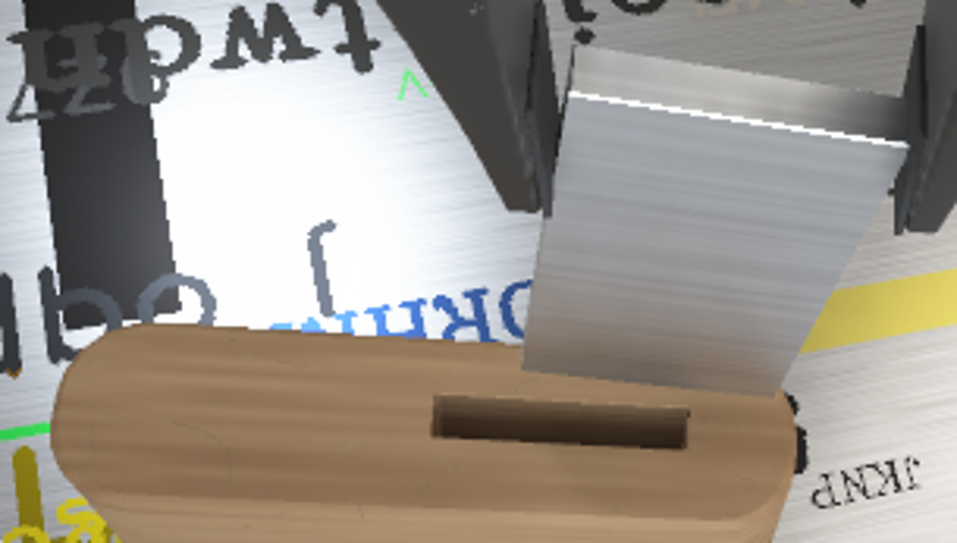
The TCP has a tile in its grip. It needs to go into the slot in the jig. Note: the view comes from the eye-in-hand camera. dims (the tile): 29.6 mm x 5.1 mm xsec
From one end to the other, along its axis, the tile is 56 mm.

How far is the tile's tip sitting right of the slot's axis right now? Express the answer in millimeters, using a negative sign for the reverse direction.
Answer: 10.2
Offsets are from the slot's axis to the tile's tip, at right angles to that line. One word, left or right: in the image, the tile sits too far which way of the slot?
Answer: right
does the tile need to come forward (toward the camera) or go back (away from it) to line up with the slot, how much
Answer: forward, 4.5 mm
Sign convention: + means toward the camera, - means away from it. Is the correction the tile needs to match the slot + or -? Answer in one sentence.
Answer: The correction is +.
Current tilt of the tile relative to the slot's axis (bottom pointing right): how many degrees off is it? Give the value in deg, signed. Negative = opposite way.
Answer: -6
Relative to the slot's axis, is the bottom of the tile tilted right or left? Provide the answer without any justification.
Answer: Left
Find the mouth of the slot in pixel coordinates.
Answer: (561, 422)
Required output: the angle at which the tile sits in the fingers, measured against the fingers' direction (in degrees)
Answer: 10°
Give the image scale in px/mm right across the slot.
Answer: 8.5
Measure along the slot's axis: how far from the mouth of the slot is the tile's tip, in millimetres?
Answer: 7.2 mm
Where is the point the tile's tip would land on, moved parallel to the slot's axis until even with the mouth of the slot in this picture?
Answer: (648, 390)
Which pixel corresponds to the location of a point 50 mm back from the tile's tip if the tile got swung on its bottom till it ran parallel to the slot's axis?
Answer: (670, 129)
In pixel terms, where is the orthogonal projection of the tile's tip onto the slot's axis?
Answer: (560, 398)
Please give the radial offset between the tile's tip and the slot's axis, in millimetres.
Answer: 11.1 mm
